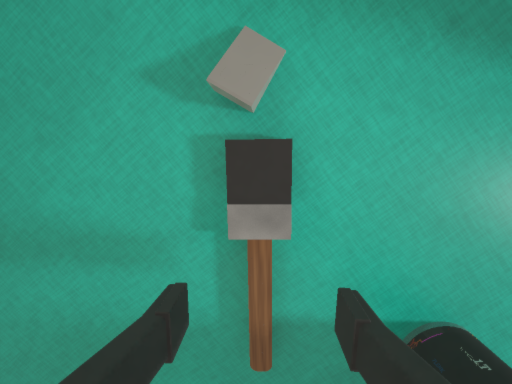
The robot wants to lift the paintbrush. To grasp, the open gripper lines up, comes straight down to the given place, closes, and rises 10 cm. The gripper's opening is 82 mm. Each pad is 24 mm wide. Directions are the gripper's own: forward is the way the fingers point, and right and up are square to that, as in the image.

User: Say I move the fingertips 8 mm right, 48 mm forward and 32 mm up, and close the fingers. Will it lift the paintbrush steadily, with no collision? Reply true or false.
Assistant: true
